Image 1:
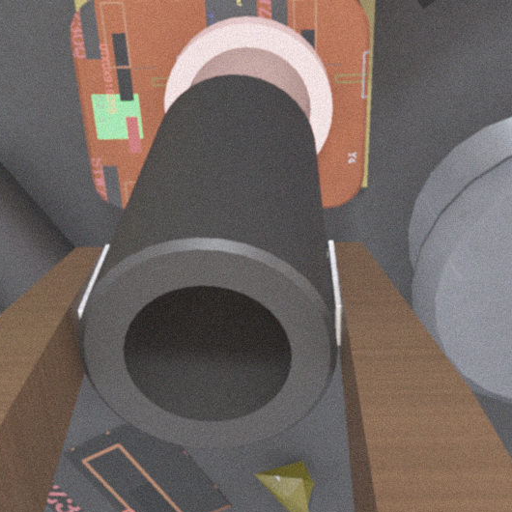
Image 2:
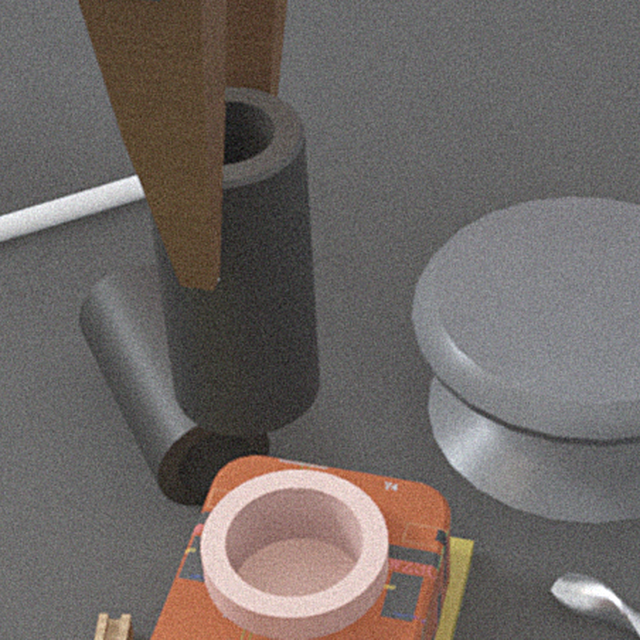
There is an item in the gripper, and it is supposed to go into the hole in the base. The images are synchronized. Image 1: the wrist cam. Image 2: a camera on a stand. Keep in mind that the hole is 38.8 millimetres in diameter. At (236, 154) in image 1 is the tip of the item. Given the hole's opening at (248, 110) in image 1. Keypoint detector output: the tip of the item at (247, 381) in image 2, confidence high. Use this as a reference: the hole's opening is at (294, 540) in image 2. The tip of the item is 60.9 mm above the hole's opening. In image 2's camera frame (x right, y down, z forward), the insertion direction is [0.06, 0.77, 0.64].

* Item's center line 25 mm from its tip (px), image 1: (230, 198)
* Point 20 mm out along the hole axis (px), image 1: (245, 132)
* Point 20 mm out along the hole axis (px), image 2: (290, 492)
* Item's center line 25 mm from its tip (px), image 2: (239, 310)
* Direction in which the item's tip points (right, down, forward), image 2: [0.06, 0.77, 0.64]
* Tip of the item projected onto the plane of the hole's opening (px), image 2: (262, 535)
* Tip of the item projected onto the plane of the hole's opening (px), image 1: (246, 81)
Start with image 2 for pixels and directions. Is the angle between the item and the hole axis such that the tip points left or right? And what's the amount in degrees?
0°
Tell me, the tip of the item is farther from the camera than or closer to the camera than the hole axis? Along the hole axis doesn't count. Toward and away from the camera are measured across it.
Farther
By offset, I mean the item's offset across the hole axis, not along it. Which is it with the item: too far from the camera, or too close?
Too far from the camera, 3 mm.
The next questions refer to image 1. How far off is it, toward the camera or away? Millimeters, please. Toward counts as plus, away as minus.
+9 mm
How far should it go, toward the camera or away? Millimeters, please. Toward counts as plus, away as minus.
-9 mm
